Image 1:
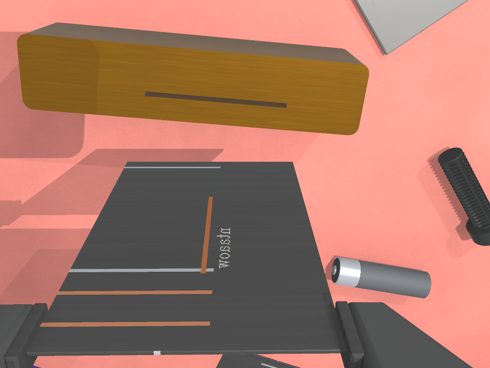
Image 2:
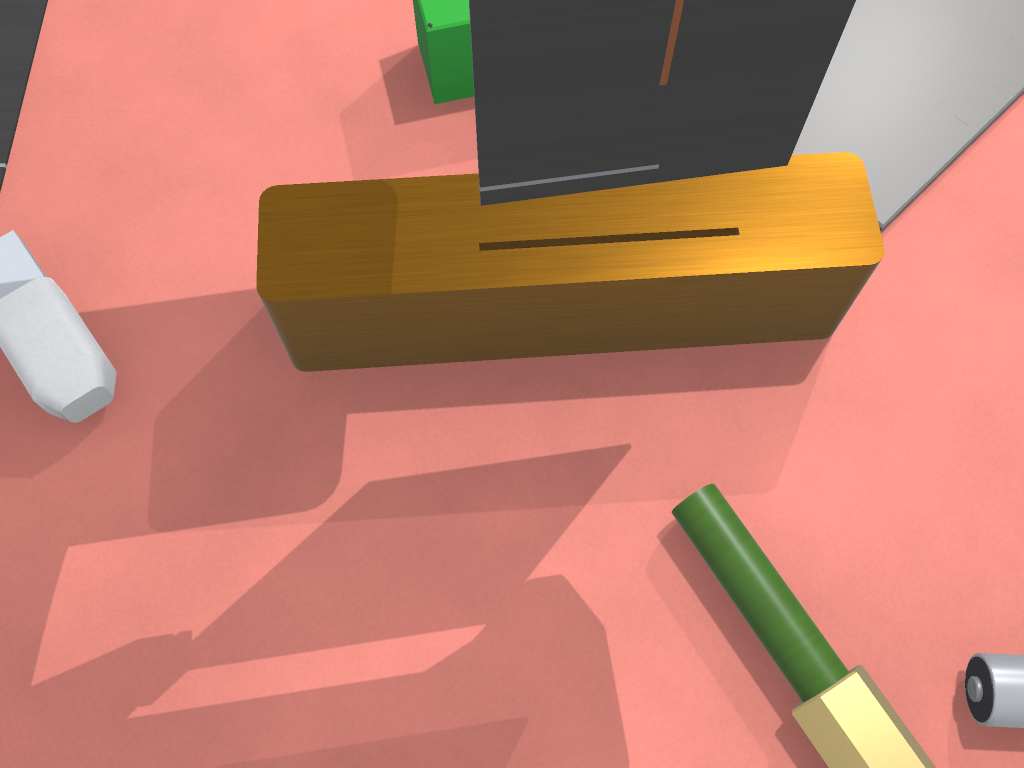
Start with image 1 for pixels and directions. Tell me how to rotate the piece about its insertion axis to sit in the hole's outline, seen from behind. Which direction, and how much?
Clockwise, 4.8 degrees
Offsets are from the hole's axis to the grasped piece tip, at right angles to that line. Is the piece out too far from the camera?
Yes
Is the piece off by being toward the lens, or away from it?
Away from the lens, 11.3 mm.
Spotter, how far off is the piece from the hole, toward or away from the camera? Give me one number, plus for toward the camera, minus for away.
-11.3 mm
